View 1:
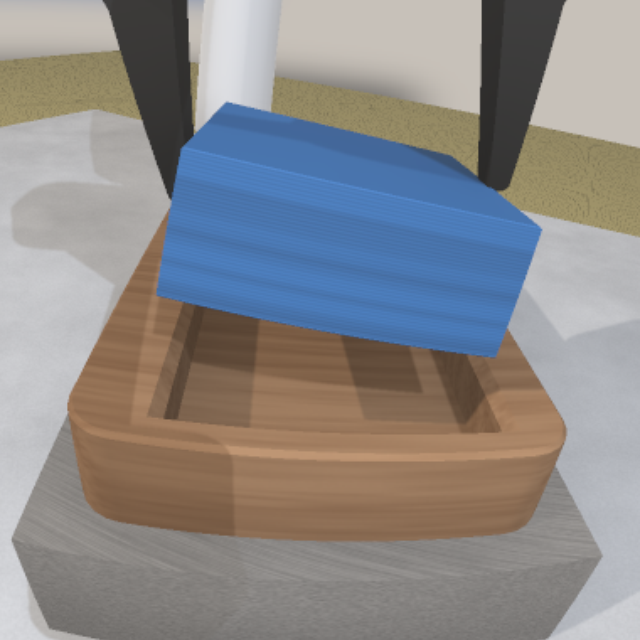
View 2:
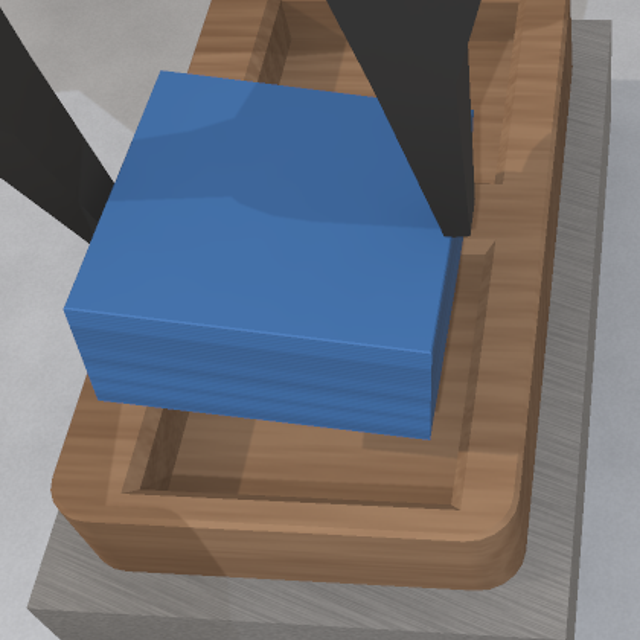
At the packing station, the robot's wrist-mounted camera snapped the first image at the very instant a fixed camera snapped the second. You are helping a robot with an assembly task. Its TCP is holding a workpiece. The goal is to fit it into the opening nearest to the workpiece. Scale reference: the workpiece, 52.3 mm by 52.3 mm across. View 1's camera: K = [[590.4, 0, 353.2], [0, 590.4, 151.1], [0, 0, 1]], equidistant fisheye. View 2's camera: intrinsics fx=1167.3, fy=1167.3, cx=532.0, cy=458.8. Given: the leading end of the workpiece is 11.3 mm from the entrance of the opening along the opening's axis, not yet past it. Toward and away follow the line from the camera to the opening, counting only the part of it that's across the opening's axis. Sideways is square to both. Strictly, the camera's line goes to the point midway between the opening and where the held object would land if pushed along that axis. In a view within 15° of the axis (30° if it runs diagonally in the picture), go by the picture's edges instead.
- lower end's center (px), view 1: (323, 266)
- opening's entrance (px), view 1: (329, 332)
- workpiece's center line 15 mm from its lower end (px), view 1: (343, 190)
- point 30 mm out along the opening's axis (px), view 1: (349, 180)
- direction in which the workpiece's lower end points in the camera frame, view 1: [-0.25, 0.95, 0.17]
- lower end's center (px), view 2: (297, 296)
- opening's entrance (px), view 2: (318, 359)
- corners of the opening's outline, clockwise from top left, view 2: (206, 239), (483, 247), (449, 498), (135, 483)
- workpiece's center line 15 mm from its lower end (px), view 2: (289, 233)
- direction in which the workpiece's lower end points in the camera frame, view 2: [-0.08, 0.55, 0.83]
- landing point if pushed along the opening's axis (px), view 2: (312, 336)
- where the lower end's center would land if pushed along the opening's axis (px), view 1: (317, 317)
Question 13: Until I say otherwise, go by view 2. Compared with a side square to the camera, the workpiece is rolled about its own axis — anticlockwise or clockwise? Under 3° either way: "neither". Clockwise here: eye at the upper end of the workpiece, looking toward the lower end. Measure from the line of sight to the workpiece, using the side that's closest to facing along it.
clockwise
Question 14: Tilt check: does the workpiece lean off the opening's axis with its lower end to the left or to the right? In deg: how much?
8.5° left
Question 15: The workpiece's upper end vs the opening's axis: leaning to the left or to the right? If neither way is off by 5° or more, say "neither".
right
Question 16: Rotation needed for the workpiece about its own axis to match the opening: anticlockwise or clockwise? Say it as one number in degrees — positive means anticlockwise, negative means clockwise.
0.2
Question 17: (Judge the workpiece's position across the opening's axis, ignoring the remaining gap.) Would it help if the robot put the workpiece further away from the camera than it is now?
No
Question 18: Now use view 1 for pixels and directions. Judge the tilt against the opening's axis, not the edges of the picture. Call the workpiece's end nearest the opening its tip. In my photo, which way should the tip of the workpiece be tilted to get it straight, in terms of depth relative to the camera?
Away from the camera
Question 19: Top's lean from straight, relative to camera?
4.4° away from the camera.
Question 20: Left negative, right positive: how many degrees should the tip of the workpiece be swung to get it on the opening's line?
7.3°
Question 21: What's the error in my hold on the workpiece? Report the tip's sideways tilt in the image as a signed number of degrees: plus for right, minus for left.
-7.3°
